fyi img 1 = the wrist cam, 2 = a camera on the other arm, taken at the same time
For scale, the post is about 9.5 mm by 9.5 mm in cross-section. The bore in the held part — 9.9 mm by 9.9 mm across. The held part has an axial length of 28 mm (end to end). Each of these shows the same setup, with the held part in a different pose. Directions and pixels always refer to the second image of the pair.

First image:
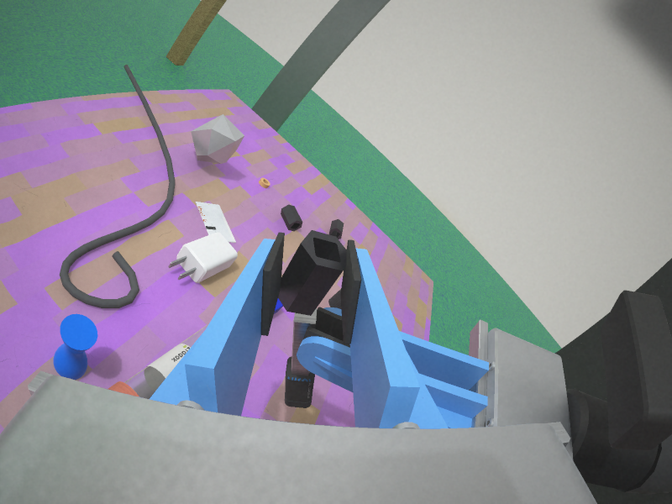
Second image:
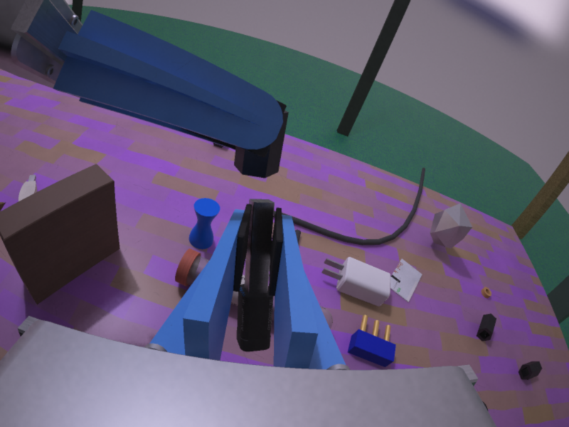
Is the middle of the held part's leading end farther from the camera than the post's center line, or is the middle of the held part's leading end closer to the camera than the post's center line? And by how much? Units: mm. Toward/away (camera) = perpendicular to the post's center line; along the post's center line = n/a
farther, 3 mm

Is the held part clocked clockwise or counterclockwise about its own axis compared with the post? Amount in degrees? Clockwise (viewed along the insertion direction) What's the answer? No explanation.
counterclockwise, 11.0°

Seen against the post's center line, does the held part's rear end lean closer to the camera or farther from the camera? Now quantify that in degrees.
closer, 19.6°
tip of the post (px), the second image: [261, 200]
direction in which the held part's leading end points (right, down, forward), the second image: [-0.16, 0.85, 0.50]
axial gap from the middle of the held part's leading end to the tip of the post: 14 mm

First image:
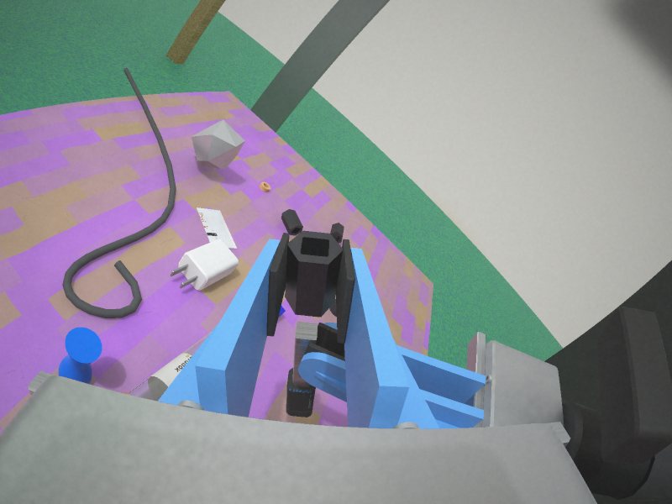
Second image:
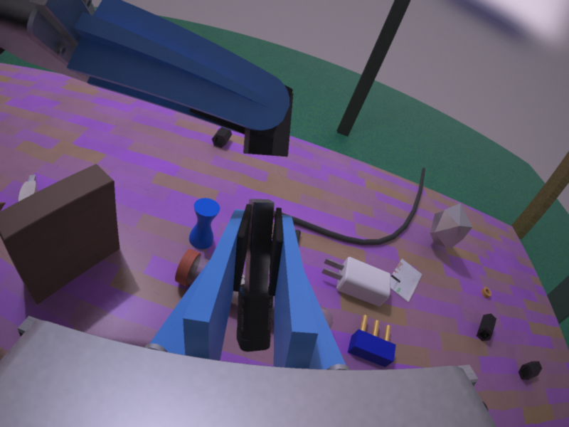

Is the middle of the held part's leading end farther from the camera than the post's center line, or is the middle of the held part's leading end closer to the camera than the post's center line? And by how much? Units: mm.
0 mm

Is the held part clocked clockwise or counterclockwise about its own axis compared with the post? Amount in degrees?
0.0°

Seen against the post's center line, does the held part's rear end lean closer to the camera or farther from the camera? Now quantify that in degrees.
0.0°
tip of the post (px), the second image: [261, 200]
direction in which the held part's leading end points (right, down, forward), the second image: [-0.08, 0.98, 0.18]
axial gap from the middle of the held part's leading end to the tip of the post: 20 mm

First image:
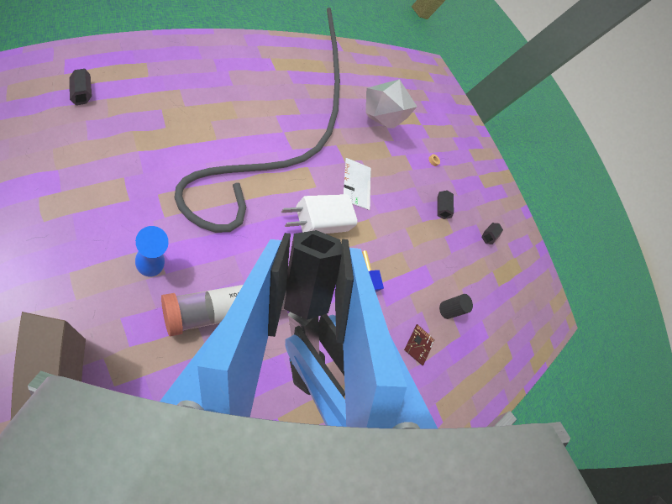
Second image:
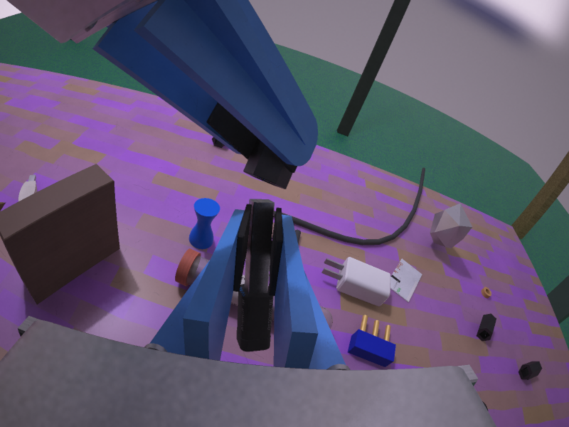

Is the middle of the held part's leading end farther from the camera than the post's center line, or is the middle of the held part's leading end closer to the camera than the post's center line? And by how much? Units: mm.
closer, 2 mm

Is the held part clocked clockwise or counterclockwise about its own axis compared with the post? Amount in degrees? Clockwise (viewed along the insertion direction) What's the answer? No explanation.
counterclockwise, 12.4°

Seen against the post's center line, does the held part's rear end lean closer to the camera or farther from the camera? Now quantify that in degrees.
farther, 8.0°
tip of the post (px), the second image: [261, 200]
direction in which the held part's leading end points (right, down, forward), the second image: [-0.39, 0.92, 0.02]
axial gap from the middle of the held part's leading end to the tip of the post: 9 mm
